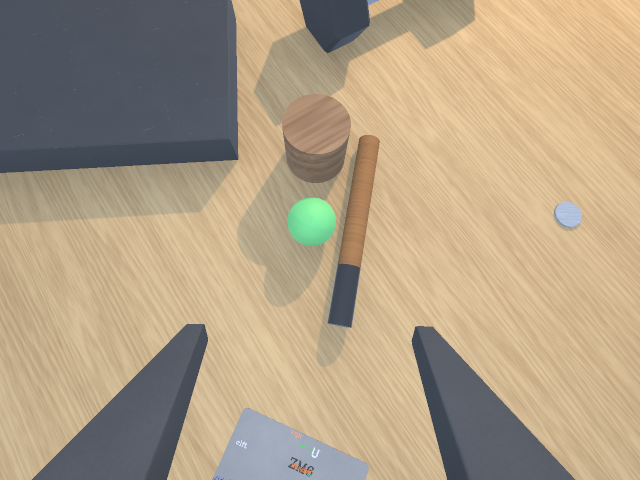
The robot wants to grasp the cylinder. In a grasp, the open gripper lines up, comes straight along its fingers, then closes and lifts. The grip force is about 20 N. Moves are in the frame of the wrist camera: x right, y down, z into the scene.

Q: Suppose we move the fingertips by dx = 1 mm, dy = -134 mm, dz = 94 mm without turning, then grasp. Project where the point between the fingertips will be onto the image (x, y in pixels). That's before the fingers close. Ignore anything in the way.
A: (316, 82)

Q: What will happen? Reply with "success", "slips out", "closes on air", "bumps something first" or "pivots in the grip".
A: closes on air

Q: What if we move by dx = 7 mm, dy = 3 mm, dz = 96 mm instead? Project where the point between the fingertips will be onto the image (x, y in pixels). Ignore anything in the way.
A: (325, 297)

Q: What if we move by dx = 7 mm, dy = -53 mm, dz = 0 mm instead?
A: (330, 187)
